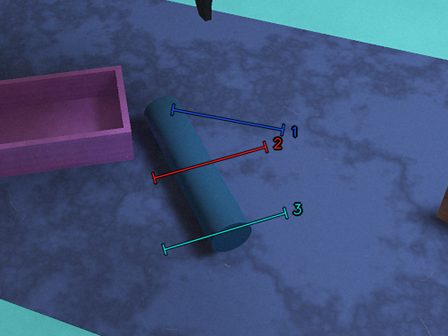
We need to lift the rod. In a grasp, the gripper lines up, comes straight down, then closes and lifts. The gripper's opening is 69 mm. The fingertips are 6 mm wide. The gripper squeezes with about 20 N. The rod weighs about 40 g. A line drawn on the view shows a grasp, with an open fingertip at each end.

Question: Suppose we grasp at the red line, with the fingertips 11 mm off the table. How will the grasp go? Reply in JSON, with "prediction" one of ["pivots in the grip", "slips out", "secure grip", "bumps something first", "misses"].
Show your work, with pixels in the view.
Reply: Open fingertips: (154, 178) and (265, 146)
Way in: clear.
The fingers overlap it by 12 mm from their tips.
Width at the pads: 23 mm
Once gripped, the pads press on it head-on.
Weight: about 40 g
Center of mass: (193, 168), 2 mm horizontally from the middle of where it's gripped
The pads can hold that.
Answer: {"prediction": "secure grip"}
